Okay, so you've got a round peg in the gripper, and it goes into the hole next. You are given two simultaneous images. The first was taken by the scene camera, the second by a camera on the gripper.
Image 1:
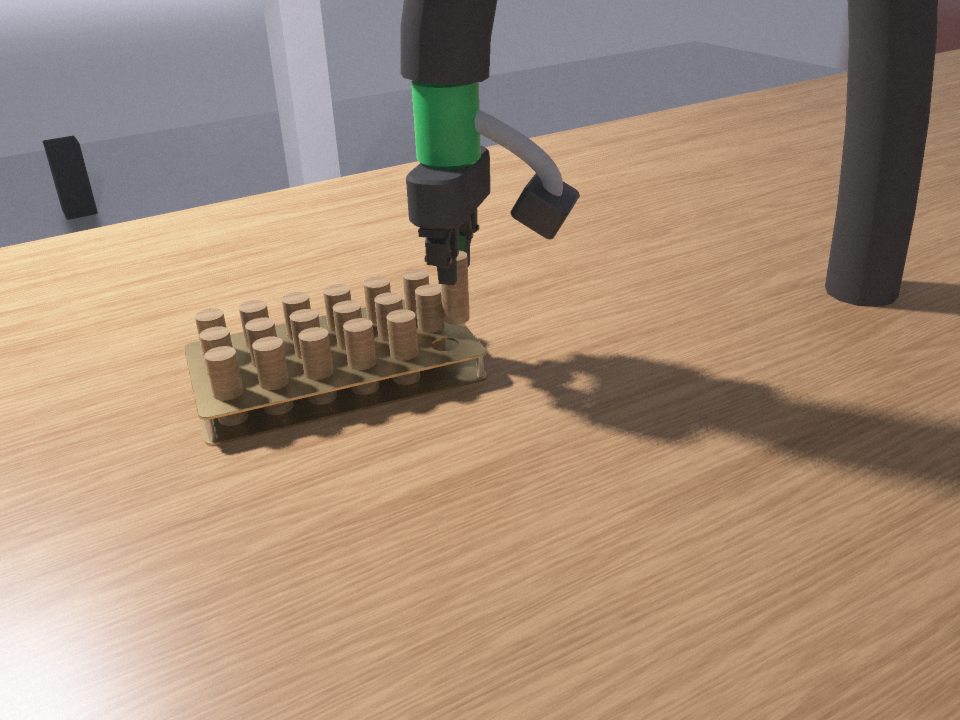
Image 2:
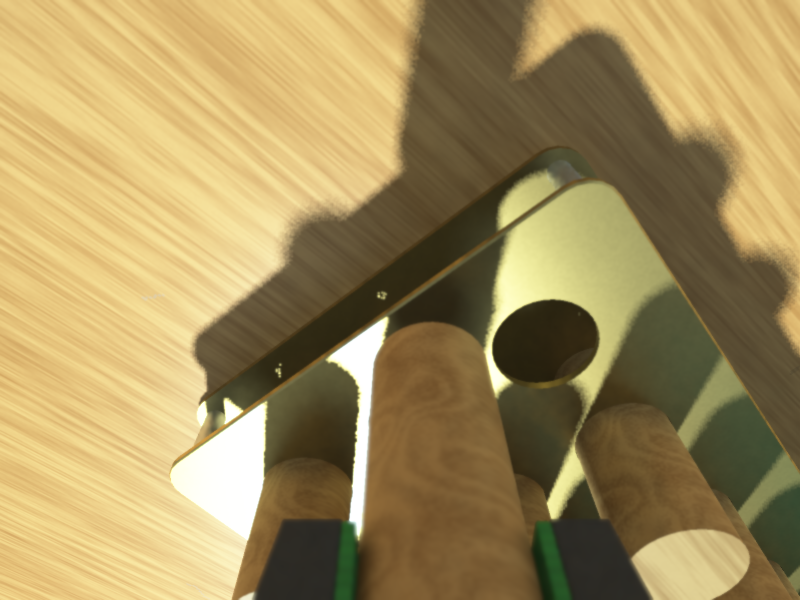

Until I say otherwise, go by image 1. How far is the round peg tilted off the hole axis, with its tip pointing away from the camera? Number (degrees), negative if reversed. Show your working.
Tip at (456, 318)
20 mm back along its center line: (455, 294)
If it were straight, that would be at (454, 294)
The difference has a component of 0.0 px toward the camera
At about 0.58 px/mm, that's 0.0 / 0.58 = 0.0 mm
Its tail end leans asin(0.0 / 20) = 0° that way
Answer: 0
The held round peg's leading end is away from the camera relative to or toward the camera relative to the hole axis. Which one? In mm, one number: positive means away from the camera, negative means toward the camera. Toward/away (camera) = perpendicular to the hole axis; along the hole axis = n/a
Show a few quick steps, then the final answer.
Image 1: tip at (456, 318), hole at (445, 344)
Image 2: tip at (430, 371), hole at (545, 345)
Let g be the gap along the axis, d the offset away from image 1's camera, and s the offset to the right in image 1
s ≈ 9.5 mm
In image 1 it looks 19.2 mm out along the axis: 0.88 g + 0.48 d = 19.2
In image 2 it looks -20.2 mm across the axis (right is positive): -1.0 d + 0.07 s = -20.2
Solving: g = 10.4 mm, d = 20.9 mm
Answer: +20.9
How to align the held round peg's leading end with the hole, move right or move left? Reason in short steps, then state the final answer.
Tip at (456, 318), hole at (445, 344)
Gap along the axis ≈ 10.4 mm
Pushed straight in, it lands at (456, 330)
Its miss has a component of 12.6 px right
Scale that way ≈ 1.33 px/mm
Offset = 12.6 / 1.33 = 9.5 mm
Answer: left
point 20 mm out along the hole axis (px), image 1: (443, 320)
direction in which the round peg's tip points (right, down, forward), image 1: [0.03, 0.87, 0.49]
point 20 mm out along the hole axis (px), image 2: (572, 414)
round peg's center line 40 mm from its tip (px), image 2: (445, 579)
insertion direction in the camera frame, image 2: [0.00, -0.49, 0.87]
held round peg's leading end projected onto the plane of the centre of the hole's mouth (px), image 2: (427, 339)
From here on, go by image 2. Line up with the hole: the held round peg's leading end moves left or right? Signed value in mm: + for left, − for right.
-21.7
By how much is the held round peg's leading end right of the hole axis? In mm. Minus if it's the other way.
-21.7
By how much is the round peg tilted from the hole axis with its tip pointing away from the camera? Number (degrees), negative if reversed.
0
